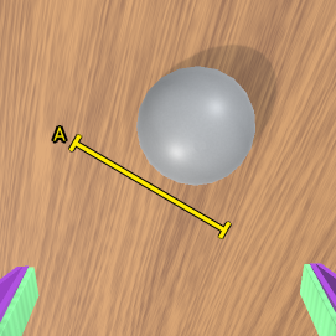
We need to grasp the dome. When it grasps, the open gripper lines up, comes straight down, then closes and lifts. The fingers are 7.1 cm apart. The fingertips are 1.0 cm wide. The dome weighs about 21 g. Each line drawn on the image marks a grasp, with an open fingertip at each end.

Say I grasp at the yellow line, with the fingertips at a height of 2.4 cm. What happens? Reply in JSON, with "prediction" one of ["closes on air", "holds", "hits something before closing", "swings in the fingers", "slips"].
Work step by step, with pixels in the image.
Open fingertips: (75, 142) and (224, 230)
Way in: clear.
Between the pads: nothing. They close 0.9 cm short of it.
Answer: {"prediction": "closes on air"}
